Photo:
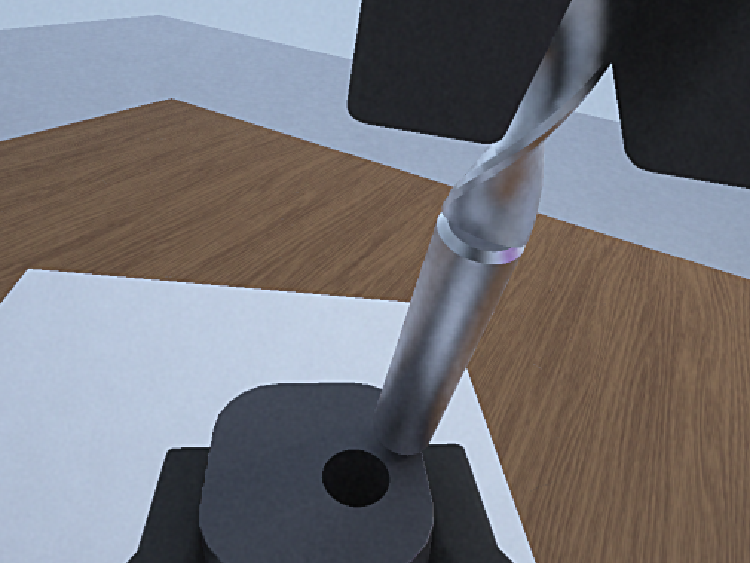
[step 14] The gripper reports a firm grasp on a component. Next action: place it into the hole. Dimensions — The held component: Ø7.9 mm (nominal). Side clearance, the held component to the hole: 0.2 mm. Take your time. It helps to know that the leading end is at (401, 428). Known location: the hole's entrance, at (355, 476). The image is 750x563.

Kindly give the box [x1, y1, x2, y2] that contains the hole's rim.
[322, 449, 389, 506]
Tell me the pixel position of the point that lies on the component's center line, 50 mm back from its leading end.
(533, 102)
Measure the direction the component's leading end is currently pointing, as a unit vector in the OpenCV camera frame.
[-0.08, 0.73, 0.68]
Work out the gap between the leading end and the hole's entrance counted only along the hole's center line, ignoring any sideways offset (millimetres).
1.1 mm
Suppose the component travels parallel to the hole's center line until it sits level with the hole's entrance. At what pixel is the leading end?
(400, 434)
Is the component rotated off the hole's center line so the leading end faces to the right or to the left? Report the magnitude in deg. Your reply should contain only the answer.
left, 8.2°
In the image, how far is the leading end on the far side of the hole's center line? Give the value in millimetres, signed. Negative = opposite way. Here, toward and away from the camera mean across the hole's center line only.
7.4
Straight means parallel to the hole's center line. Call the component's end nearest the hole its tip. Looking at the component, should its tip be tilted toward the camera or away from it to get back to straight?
toward
